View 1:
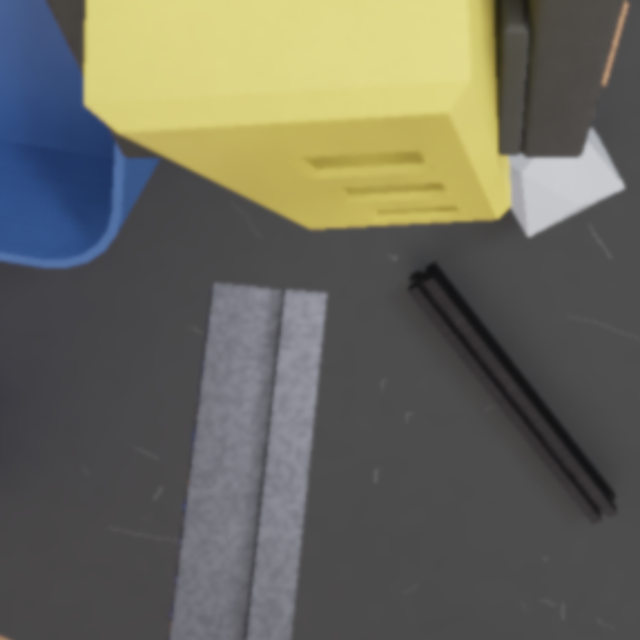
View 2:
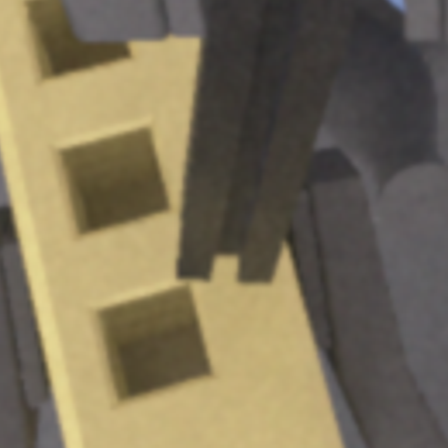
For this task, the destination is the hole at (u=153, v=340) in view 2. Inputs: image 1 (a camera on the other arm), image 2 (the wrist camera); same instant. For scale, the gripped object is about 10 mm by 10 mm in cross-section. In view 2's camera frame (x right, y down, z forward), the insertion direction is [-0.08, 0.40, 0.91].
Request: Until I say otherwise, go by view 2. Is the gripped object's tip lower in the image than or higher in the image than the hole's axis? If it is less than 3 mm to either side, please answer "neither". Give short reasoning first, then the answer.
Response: Tip at (226, 236), hole at (153, 340)
Gap along the axis ≈ 10.2 mm
Pushed straight in, it lands at (232, 260)
Its miss has a component of 81.2 px up in the image
Scale that way ≈ 9.09 px/mm
Offset = 81.2 / 9.09 = 8.9 mm
=> Higher
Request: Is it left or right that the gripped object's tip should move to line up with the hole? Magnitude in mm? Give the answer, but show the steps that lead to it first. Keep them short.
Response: Tip at (226, 236), hole at (153, 340)
Gap along the axis ≈ 10.2 mm
Pushed straight in, it lands at (232, 260)
Its miss has a component of 73.2 px right
Scale that way ≈ 9.25 px/mm
Offset = 73.2 / 9.25 = 7.9 mm
=> 7.9 mm left
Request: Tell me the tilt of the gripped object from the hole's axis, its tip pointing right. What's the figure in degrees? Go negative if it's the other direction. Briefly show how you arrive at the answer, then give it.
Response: Tip at (226, 236)
50 mm back along its center line: (264, 55)
If it were straight, that would be at (187, 73)
The difference has a component of 75.1 px right
At about 12.5 px/mm, that's 75.1 / 12.5 = 6.0 mm
Its back end leans asin(6.0 / 50) = 7° that way, so its tip points left
=> -7
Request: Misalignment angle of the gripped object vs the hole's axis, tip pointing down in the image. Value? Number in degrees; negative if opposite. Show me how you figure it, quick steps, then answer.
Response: Tip at (226, 236)
50 mm back along its center line: (264, 55)
If it were straight, that would be at (187, 73)
The difference has a component of 21.6 px up in the image
At about 11.67 px/mm, that's 21.6 / 11.67 = 1.9 mm
Its back end leans asin(1.9 / 50) = 2° that way, so its tip points down in the image
=> 2
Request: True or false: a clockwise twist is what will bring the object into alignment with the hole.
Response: False
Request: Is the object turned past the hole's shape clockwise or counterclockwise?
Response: clockwise
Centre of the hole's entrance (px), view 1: (362, 165)
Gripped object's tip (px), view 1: (267, 289)
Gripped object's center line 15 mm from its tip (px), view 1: (247, 457)
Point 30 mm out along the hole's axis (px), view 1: (372, 519)
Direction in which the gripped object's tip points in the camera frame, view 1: [0.08, -0.97, 0.21]
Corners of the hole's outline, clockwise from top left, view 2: (95, 307), (189, 280), (212, 372), (116, 400)
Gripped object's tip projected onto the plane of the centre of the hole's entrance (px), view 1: (266, 181)
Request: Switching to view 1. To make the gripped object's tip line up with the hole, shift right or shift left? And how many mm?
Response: 8.8 mm right
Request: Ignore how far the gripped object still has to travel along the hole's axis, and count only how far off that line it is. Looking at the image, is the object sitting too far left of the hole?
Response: Yes
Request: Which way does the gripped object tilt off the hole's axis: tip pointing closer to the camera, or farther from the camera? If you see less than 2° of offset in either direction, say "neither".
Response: neither
